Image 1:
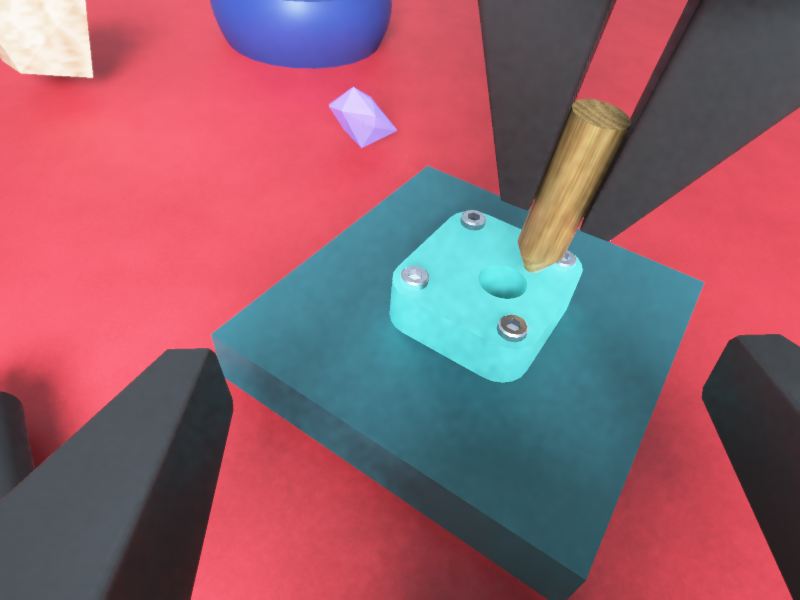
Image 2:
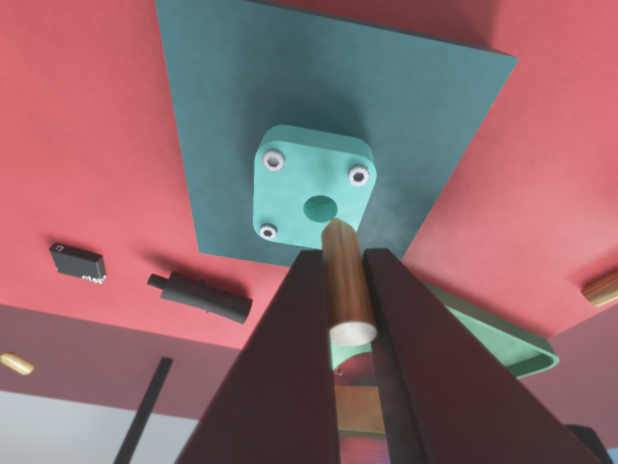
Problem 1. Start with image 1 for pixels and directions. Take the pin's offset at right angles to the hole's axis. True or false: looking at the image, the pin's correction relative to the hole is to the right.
False

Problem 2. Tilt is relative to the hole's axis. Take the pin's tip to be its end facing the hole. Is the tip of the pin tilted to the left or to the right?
The tip is tilted to the left.

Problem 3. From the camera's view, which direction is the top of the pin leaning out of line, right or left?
Right

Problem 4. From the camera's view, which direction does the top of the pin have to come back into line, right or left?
Left
